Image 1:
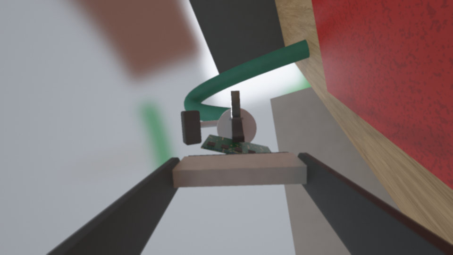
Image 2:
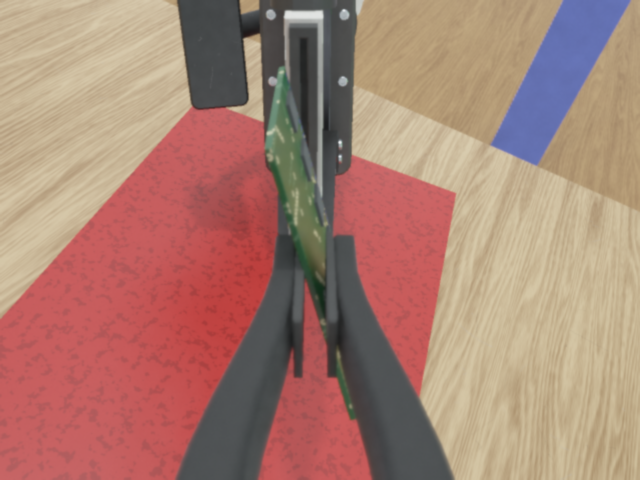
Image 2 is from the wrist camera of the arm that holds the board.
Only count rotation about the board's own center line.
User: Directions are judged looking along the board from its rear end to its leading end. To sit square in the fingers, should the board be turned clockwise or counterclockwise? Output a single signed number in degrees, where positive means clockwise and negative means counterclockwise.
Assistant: 14.6
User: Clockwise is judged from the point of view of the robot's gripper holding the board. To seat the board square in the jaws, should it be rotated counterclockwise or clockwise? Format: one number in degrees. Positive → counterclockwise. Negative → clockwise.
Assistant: -14.6
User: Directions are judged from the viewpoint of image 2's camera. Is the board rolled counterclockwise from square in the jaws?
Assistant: yes
